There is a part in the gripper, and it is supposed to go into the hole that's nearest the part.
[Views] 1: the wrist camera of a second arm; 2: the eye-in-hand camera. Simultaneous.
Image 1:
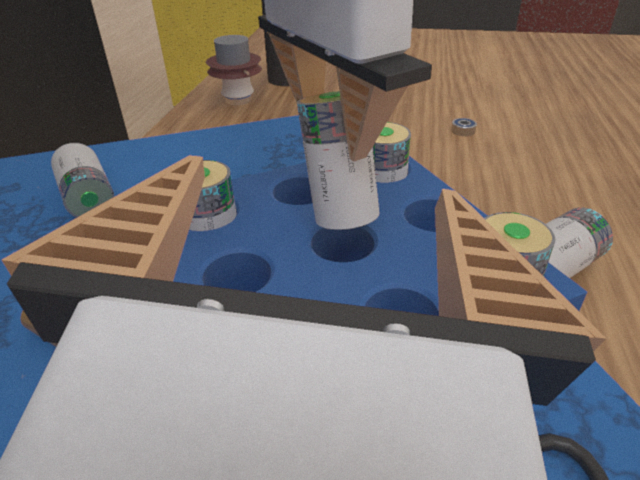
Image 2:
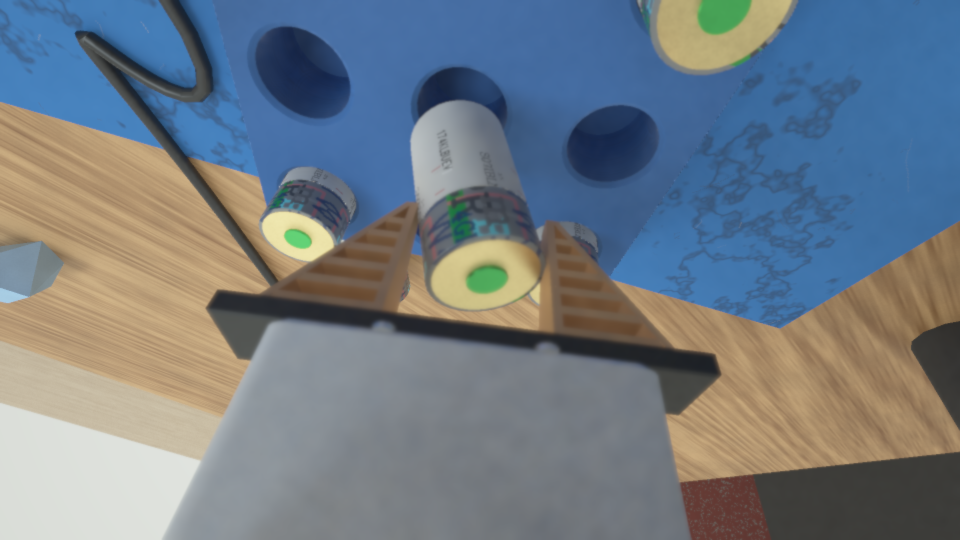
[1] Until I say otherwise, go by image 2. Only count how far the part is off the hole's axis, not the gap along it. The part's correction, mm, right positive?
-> -1.0 mm
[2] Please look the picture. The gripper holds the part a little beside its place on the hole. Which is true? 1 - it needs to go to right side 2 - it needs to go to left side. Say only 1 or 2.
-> 2
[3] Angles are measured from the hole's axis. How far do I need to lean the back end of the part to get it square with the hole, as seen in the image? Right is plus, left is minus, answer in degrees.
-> -15°
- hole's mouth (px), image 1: [342, 239]
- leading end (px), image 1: [347, 216]
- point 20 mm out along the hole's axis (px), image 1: [343, 208]
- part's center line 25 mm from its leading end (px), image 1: [341, 170]
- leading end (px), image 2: [457, 143]
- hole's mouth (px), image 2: [461, 115]
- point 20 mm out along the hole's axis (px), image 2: [453, 146]
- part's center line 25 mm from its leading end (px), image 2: [467, 189]
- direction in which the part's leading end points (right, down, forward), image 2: [-0.16, -0.77, 0.61]
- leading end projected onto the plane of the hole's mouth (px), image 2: [462, 122]
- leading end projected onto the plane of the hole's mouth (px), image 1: [347, 237]
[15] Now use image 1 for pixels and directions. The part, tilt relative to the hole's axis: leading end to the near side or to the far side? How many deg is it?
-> 13 degrees to the near side
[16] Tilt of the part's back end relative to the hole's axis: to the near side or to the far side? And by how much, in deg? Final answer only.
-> 13 degrees to the far side
